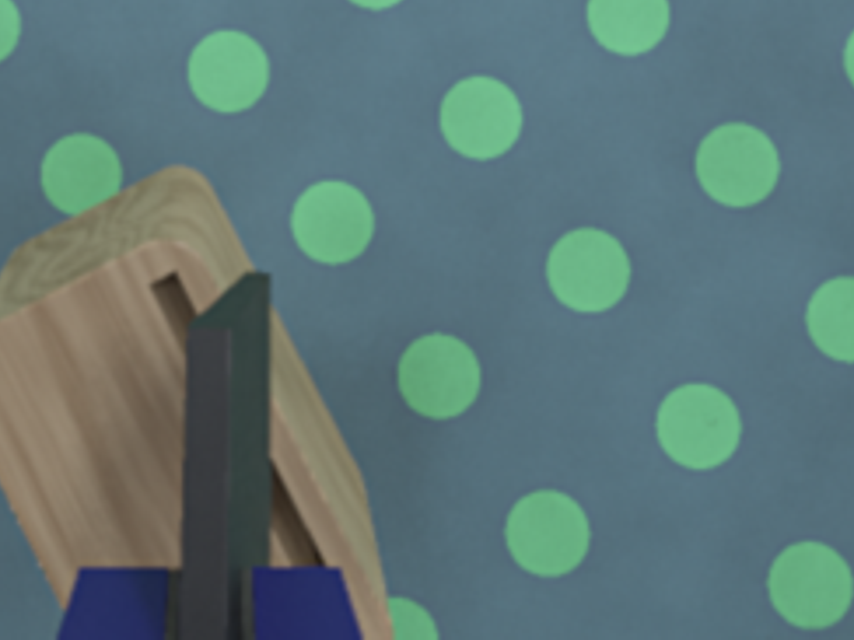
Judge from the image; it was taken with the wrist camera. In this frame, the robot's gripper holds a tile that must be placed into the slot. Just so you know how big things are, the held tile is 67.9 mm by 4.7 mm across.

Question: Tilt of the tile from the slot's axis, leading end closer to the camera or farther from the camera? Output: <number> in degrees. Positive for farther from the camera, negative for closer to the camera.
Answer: 20
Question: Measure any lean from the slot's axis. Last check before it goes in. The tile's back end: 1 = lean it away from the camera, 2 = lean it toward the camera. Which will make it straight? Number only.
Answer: 1
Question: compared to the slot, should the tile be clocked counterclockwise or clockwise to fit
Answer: counterclockwise
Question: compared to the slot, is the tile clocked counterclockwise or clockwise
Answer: clockwise
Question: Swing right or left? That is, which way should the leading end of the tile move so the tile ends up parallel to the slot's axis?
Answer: Left
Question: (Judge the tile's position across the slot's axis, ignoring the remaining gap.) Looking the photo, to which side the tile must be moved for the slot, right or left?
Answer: Left
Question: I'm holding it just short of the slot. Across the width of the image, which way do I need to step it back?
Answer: To the left.
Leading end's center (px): [257, 491]
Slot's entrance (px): [249, 448]
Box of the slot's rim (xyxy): [147, 269, 353, 630]
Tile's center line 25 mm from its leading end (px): [246, 539]
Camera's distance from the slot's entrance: 21.5 cm
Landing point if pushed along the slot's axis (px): [255, 446]
